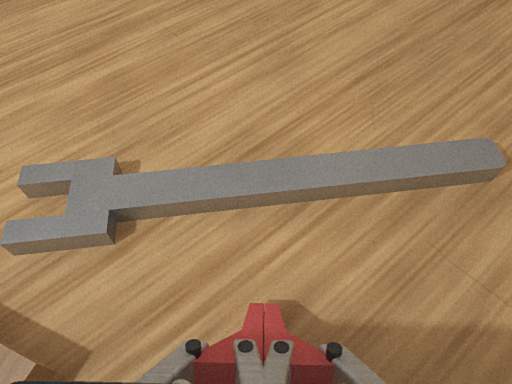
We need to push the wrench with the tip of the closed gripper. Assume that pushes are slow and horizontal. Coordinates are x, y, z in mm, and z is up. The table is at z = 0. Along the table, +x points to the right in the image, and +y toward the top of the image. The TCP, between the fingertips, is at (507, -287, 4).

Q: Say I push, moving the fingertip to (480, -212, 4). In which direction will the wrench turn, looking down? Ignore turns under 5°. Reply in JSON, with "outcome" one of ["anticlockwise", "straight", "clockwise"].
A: {"outcome": "clockwise"}

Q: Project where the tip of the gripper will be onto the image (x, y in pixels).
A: (203, 150)
